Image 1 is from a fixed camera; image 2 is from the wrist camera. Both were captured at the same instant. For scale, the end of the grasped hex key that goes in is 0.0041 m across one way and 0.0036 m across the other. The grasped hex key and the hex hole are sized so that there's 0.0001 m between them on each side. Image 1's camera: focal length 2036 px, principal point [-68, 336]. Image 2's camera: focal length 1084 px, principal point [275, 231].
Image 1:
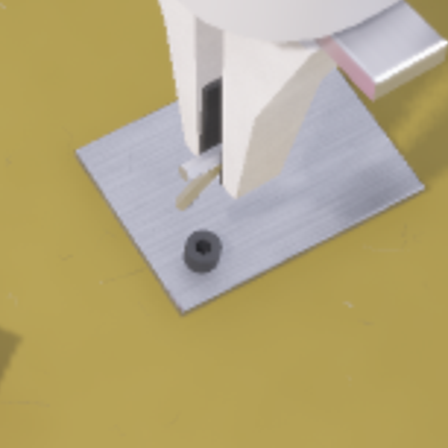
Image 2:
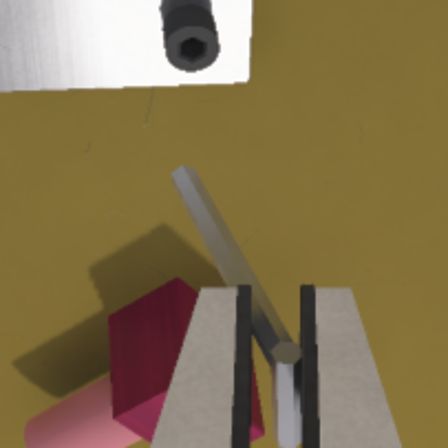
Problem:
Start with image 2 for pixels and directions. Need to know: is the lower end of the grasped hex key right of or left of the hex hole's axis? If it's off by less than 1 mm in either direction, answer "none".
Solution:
Left
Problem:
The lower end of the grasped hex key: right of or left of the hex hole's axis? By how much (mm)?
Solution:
Left, 4.1 mm
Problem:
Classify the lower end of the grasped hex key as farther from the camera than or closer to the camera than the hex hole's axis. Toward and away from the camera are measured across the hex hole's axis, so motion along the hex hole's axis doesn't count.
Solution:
Farther
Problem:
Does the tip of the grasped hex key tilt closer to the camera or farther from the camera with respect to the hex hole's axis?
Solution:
Farther
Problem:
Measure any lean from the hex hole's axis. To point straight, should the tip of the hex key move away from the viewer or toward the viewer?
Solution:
toward
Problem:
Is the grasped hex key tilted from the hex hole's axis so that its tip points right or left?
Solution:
Left
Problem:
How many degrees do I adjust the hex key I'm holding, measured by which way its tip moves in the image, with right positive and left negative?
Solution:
14°
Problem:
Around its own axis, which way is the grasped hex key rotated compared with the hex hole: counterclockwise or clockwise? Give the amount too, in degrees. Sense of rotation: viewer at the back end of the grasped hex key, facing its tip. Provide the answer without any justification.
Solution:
Counterclockwise, 3°
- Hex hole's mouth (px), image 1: [203, 246]
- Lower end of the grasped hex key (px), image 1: [182, 203]
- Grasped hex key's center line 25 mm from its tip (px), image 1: [214, 168]
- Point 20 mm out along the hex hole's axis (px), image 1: [212, 207]
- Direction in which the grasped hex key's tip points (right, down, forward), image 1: [-0.17, 0.25, 0.95]
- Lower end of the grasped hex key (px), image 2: [182, 175]
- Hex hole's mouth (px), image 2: [192, 49]
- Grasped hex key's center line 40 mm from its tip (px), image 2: [285, 360]
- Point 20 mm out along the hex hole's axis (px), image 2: [204, 130]
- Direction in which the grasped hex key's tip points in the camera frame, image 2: [-0.38, -0.61, 0.70]
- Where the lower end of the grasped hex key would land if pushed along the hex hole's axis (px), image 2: [171, 83]
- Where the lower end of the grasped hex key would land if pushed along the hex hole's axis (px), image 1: [173, 246]
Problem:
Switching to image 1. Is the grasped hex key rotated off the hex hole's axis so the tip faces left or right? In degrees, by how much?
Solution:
Left, 13°
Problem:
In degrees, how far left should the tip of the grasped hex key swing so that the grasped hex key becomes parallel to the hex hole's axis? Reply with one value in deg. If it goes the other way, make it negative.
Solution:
-13
